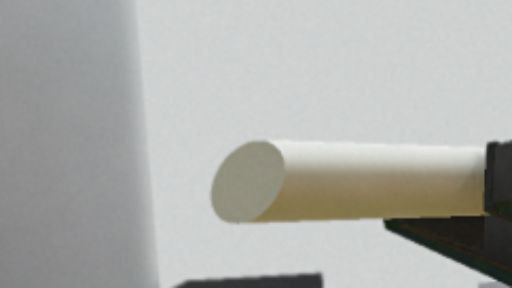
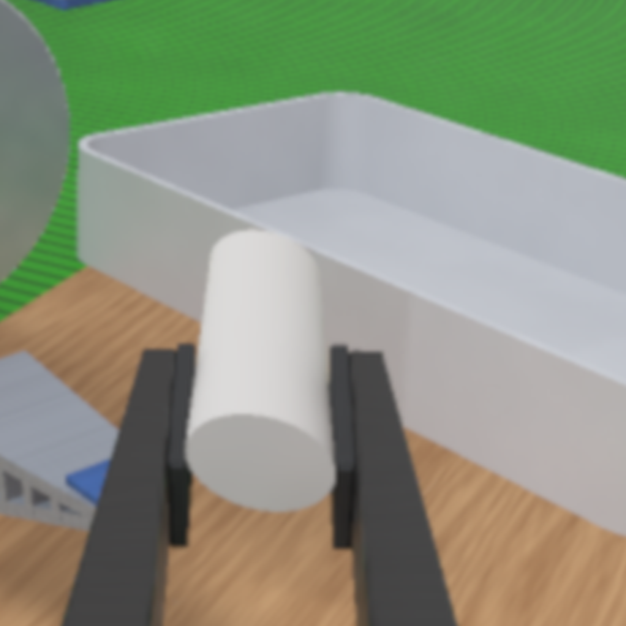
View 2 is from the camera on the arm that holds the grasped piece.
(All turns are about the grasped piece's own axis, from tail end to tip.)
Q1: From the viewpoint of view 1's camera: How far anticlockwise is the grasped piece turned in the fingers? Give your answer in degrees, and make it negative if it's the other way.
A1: 16
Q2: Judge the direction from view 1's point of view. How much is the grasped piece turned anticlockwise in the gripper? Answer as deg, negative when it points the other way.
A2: 16
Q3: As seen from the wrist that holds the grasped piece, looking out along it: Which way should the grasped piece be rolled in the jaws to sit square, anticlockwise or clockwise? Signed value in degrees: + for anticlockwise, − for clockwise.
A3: 16
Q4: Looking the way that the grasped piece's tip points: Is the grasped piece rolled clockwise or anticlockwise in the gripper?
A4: clockwise
